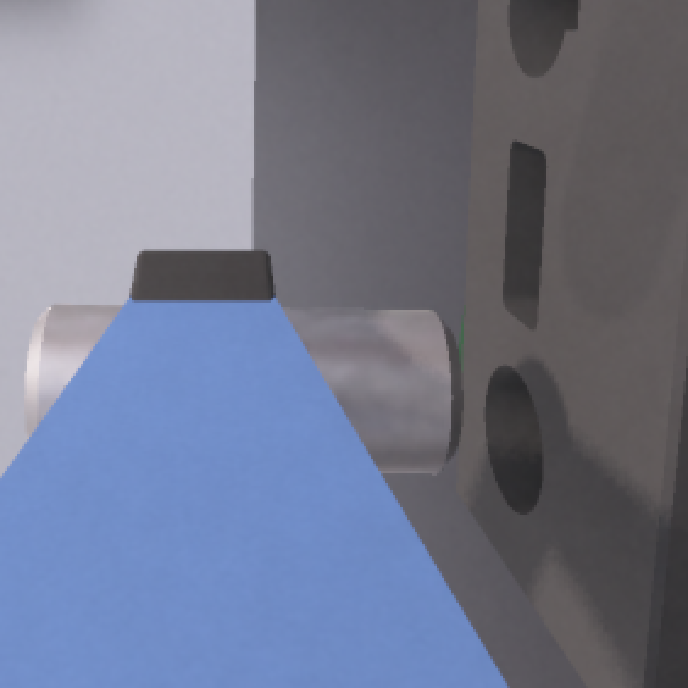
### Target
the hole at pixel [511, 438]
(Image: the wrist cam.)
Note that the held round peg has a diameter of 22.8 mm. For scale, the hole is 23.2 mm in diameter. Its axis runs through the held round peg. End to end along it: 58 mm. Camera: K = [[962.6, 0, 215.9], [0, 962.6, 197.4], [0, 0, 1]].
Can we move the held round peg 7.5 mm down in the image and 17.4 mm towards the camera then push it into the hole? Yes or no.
No. That move goes the wrong way. Swing the held round peg's tail end 4° down in the image and 4° towards the camera, pivoting on its tip. Shift the held round peg 7.5 mm down in the image and 17.4 mm away from the camera. Then guide it straight in.
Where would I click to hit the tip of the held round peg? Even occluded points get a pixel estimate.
(445, 391)
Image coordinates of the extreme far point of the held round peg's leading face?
(430, 393)
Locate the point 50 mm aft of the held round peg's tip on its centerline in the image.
(94, 385)
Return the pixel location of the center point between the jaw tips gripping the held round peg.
(204, 373)
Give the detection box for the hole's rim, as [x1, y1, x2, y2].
[484, 365, 543, 514]
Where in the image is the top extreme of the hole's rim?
(502, 365)
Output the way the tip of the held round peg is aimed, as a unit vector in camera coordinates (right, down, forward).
[1.00, 0.02, 0.01]
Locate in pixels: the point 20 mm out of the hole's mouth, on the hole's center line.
(389, 446)
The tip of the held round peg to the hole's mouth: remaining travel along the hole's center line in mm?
15.6 mm
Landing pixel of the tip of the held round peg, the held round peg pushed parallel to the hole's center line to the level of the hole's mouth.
(550, 385)
